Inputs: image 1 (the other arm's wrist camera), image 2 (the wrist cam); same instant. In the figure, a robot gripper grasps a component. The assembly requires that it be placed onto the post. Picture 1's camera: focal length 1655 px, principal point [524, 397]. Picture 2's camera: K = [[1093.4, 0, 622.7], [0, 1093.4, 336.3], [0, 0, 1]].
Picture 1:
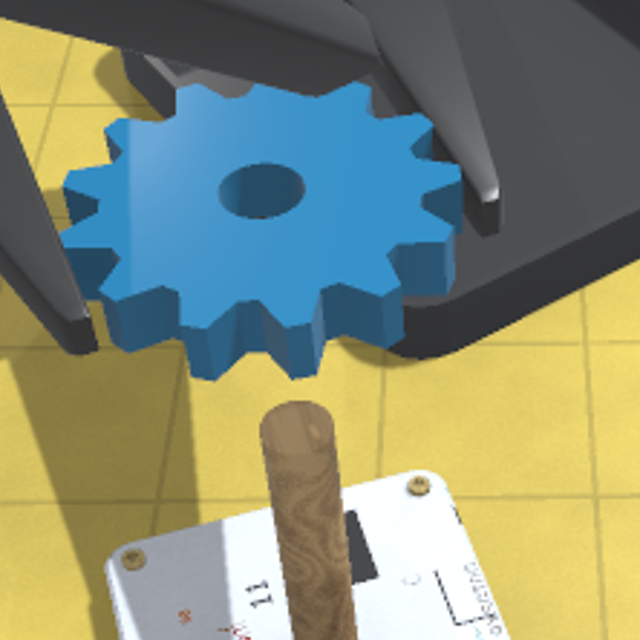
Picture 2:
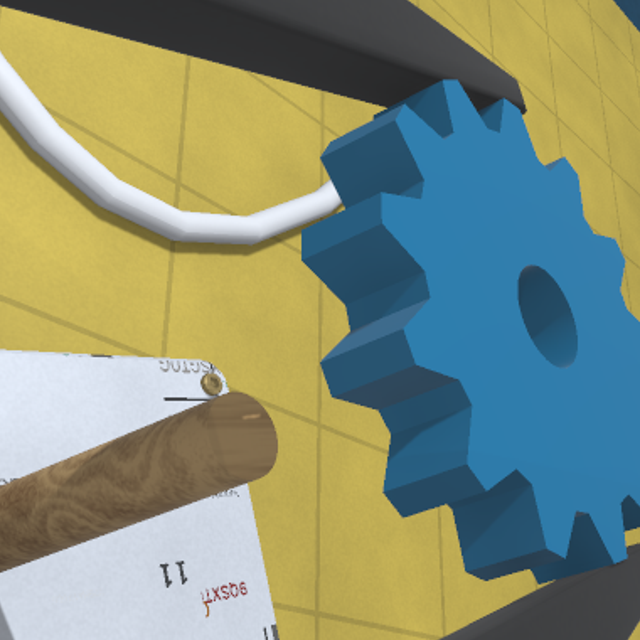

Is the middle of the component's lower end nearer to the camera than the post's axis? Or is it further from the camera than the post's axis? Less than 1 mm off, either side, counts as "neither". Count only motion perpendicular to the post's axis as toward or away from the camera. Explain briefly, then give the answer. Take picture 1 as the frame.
Picture 1: leading end at [268, 243], post at [296, 427]
Picture 2: leading end at [477, 343], post at [243, 435]
Let g be the gap along the axis, d the offset away from picture 1's camera, and s the offset to the right in picture 1
s ≈ -0.3 mm
In picture 1 it looks 25.6 mm out along the axis: 0.68 g + 0.73 d = 25.6
In picture 2 it looks 26.0 mm out along the axis: 0.74 g - 0.63 d + 0.26 s = 26.0
Solving: g = 36.3 mm, d = 1.3 mm
Final answer: Further
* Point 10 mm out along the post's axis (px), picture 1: [290, 381]
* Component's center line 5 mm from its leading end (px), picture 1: [265, 215]
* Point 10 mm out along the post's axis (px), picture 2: [304, 412]
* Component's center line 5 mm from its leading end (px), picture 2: [515, 329]
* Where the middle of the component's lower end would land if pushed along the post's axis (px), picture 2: [237, 436]
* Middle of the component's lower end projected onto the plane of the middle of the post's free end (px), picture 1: [293, 422]
